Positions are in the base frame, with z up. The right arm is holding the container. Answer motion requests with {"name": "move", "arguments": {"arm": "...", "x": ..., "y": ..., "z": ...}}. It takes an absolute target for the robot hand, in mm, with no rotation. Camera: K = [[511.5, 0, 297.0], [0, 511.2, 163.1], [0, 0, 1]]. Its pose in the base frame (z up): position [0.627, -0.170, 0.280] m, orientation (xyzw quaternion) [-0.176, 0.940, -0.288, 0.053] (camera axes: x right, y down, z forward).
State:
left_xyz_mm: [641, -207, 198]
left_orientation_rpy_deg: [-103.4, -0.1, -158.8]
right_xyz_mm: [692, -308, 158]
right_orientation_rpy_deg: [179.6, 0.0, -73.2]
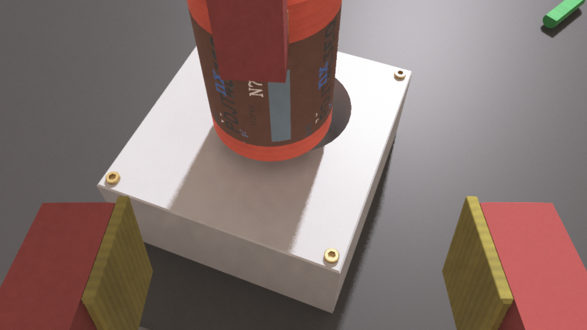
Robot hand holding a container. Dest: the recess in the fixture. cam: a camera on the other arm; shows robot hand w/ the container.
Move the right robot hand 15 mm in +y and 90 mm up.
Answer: {"name": "move", "arguments": {"arm": "right", "x": 692, "y": -293, "z": 248}}
